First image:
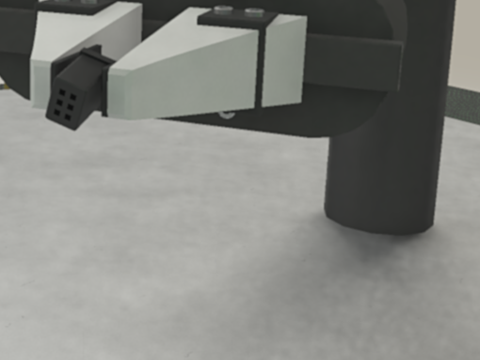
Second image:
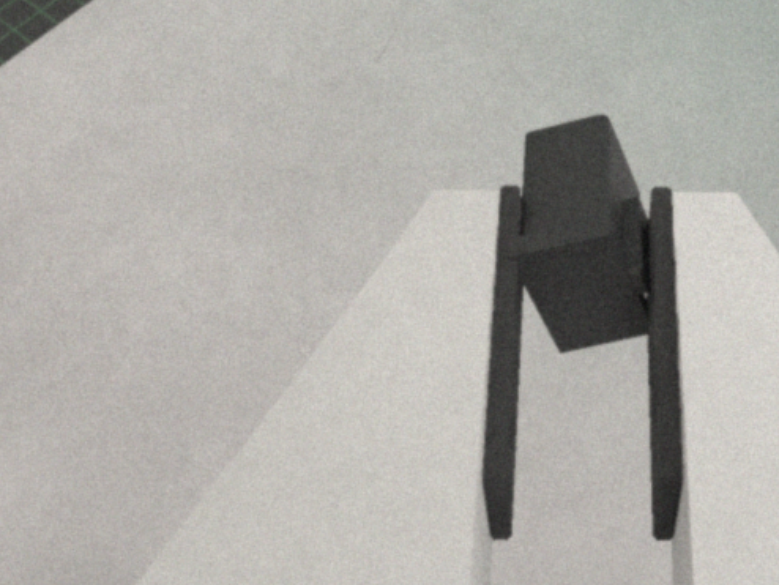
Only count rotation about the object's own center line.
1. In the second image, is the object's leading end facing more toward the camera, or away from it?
away
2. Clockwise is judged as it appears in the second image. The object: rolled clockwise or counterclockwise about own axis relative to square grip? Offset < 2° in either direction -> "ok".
counterclockwise
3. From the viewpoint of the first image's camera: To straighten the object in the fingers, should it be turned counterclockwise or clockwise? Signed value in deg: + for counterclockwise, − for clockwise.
18
